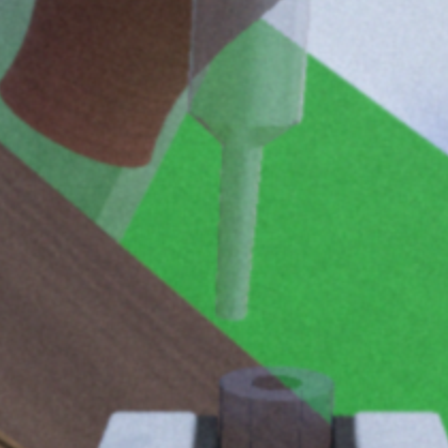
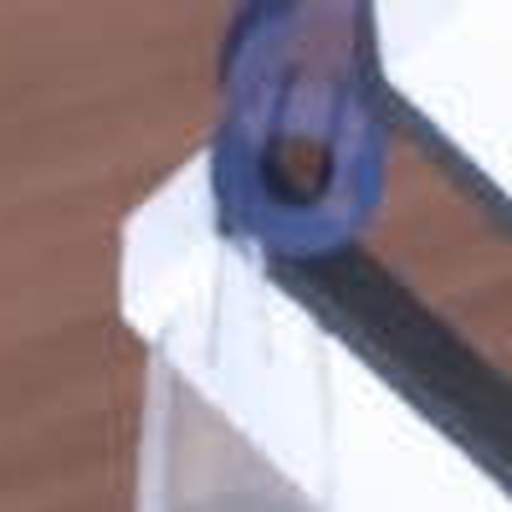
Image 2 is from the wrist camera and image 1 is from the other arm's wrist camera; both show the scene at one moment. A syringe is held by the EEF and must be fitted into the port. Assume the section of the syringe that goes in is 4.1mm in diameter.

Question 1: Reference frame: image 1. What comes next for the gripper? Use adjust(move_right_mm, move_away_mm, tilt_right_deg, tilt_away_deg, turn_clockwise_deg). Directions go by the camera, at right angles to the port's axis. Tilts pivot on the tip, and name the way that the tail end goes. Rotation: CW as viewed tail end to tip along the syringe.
adjust(5.1, 0.2, -3, 3, 0)
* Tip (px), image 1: [230, 315]
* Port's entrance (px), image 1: [276, 382]
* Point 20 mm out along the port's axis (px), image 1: [280, 199]
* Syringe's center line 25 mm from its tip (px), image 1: [246, 76]
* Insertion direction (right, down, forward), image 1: [-0.02, 0.96, 0.29]
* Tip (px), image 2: [238, 256]
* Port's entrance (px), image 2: [295, 170]
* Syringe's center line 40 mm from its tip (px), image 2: [240, 498]
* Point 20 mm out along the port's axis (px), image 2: [276, 268]
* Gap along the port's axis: 8 mm
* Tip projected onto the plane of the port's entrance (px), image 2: [247, 220]
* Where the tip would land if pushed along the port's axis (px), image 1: [229, 382]
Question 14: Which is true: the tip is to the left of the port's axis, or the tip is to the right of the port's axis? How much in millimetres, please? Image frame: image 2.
Left, 3 mm
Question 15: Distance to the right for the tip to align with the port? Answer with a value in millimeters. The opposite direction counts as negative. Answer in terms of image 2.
3
